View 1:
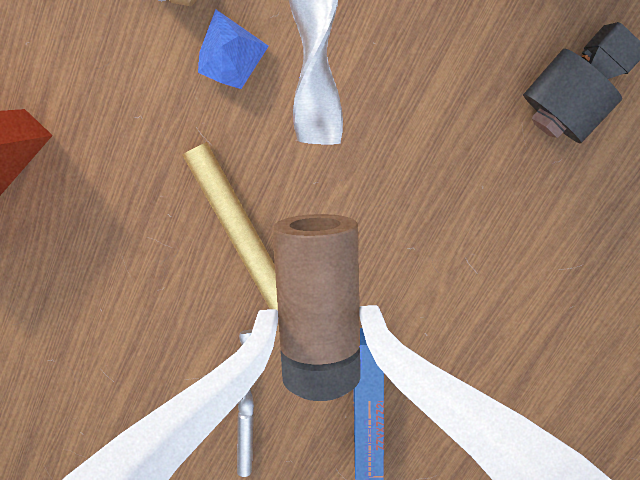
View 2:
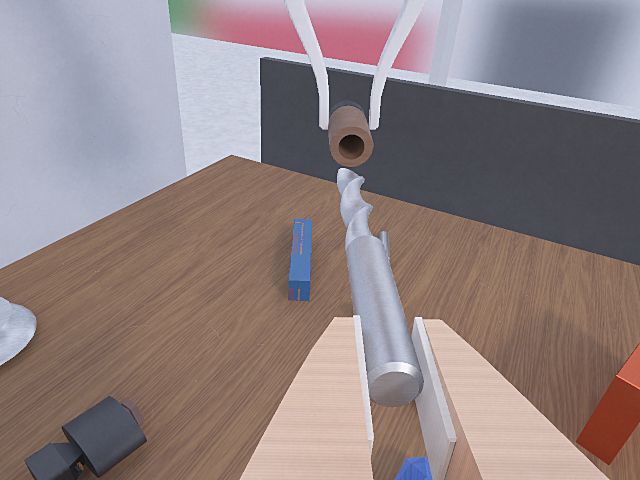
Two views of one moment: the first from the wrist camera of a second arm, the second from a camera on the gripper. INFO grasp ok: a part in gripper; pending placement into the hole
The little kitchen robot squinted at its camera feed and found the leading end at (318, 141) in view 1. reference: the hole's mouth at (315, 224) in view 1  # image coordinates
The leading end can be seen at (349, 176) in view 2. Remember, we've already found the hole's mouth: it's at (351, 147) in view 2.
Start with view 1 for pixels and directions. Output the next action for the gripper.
Tilt the part's rear end 5° away from the viewer, pivoting on its leading end. Move the part 0.2 cm to the left and 0.7 cm toward the viewer. Then slide it straight in.
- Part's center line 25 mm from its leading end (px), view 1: (314, 36)
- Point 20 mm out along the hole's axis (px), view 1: (311, 145)
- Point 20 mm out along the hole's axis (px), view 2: (354, 162)
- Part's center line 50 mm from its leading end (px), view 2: (359, 221)
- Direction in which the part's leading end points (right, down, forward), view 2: [-0.01, -0.46, 0.89]
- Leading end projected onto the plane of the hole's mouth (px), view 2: (347, 160)
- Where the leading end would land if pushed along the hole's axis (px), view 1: (321, 217)

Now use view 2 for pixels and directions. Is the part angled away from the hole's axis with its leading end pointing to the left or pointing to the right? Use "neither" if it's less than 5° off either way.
neither

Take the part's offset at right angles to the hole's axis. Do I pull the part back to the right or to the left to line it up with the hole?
right

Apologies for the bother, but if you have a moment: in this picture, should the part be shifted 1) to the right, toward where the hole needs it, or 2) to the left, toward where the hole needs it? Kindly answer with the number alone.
1
